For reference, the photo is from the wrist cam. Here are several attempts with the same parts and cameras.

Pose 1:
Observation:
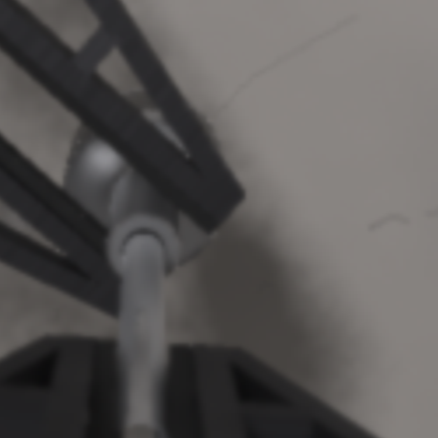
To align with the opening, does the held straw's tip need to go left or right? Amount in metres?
0.000 m
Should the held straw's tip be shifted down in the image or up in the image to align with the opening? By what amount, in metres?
0.000 m
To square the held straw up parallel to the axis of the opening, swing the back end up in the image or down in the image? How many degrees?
0°
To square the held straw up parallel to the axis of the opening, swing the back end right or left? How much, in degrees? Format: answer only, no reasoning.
0°
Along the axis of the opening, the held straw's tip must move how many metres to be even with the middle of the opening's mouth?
Unclear when looking along the axis: about 0.000 to 0.017 m. A look from the side would settle it.

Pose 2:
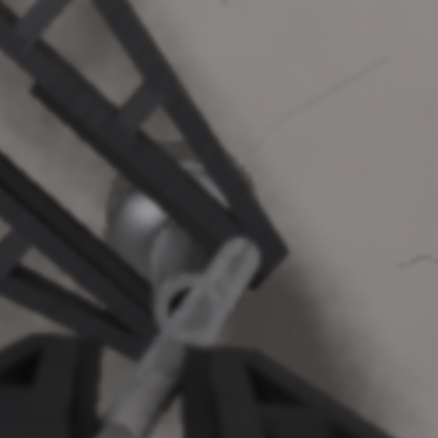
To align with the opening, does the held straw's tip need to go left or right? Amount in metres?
Left, 0.006 m
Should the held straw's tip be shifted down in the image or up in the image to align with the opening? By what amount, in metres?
Down, 0.007 m
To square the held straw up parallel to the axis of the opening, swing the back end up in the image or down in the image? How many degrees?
0°
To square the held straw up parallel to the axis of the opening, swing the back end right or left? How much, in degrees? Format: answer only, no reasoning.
Right, 11°
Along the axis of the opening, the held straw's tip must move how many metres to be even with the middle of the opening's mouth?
Unclear when looking along the axis: about 0.000 to 0.017 m. A look from the side would settle it.

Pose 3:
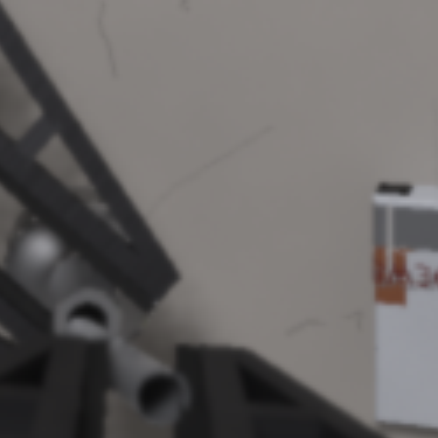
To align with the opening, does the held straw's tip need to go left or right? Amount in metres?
Right, 0.001 m
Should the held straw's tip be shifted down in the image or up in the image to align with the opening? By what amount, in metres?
0.000 m
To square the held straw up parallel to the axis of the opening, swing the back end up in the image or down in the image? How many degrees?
Down, 6°
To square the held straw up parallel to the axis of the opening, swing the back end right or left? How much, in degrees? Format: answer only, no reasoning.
Left, 4°
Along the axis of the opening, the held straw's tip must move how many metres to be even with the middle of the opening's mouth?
Unclear when looking along the axis: about 0.001 to 0.027 m. A look from the side would settle it.

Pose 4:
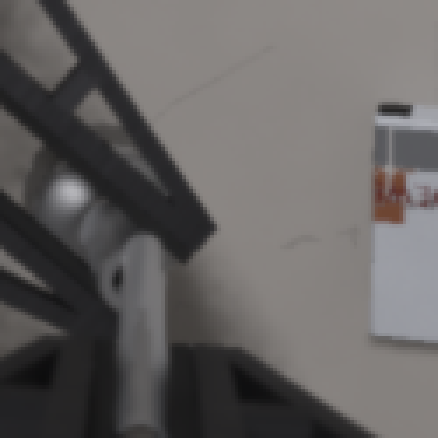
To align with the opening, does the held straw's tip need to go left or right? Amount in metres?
0.000 m
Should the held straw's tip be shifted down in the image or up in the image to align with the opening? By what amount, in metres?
Down, 0.006 m
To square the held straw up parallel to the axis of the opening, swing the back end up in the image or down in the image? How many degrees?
0°
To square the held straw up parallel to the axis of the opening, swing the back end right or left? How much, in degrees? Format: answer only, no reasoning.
Right, 6°
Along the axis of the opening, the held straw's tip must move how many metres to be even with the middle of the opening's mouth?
Unclear when looking along the axis: about 0.001 to 0.028 m. A look from the side would settle it.

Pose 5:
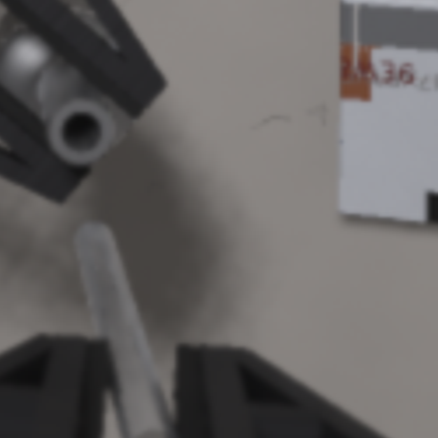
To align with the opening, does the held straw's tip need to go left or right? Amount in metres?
0.000 m
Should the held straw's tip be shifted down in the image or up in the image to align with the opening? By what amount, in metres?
Up, 0.009 m
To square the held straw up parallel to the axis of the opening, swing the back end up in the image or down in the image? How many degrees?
0°
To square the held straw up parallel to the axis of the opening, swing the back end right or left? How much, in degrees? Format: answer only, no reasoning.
0°
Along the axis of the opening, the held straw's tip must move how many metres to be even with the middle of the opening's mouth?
Unclear when looking along the axis: about 0.014 to 0.041 m. A look from the side would settle it.

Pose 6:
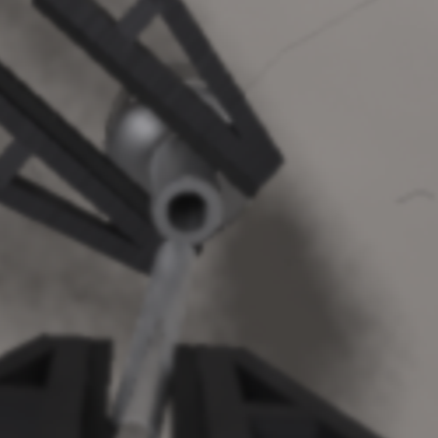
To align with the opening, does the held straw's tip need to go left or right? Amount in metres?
Right, 0.001 m
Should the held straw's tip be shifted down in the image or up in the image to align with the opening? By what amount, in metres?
Up, 0.004 m
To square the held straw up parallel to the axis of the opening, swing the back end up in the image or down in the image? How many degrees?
Down, 1°
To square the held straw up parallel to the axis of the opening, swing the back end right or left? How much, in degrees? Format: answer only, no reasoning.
Right, 4°
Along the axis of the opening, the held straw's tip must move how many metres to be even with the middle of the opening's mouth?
Unclear when looking along the axis: about 0.000 to 0.024 m. A look from the side would settle it.

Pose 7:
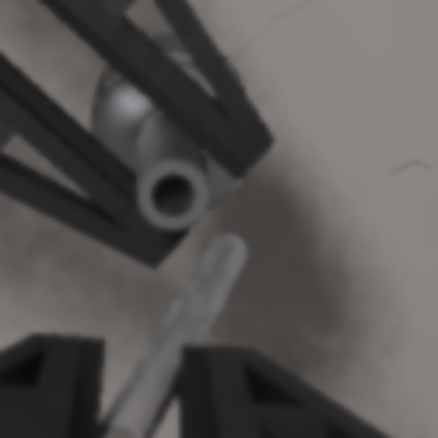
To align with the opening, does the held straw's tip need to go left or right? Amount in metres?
Left, 0.007 m
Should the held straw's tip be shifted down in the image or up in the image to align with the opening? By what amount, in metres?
Up, 0.006 m
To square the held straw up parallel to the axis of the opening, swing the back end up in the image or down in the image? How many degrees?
Down, 1°
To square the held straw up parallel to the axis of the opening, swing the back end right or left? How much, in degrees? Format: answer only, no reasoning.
Right, 9°
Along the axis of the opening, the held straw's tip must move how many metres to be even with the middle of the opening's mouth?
Unclear when looking along the axis: about 0.000 to 0.019 m. A look from the side would settle it.

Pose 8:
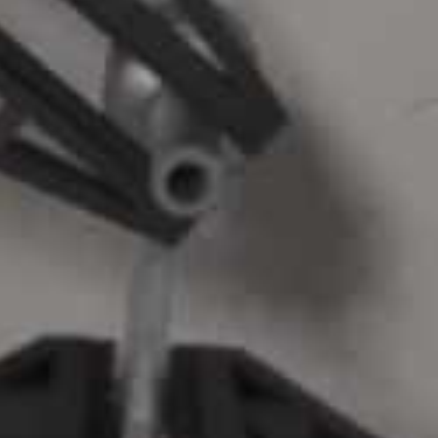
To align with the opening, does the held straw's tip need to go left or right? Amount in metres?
Right, 0.005 m
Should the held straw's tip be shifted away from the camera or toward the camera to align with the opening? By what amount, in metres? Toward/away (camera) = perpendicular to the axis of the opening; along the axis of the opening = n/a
Toward, 0.009 m
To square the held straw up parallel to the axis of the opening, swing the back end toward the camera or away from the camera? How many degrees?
Away, 7°
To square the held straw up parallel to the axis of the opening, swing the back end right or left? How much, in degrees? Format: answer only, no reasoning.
0°
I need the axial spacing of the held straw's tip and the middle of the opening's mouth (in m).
0.003 m
